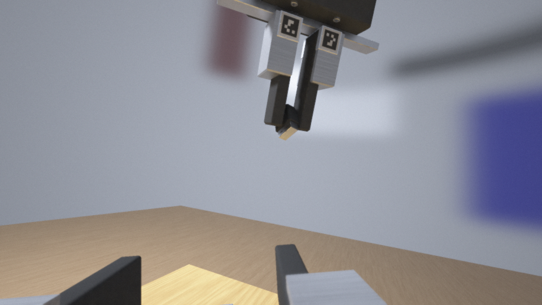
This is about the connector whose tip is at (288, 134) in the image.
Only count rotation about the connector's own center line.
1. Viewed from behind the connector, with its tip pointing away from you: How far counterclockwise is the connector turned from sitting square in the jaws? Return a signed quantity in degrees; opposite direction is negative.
18
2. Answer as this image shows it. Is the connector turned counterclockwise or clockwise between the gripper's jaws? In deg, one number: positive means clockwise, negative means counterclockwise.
18
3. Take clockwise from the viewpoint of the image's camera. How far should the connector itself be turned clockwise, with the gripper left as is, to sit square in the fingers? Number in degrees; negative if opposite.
-18
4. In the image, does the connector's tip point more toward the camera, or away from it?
Toward
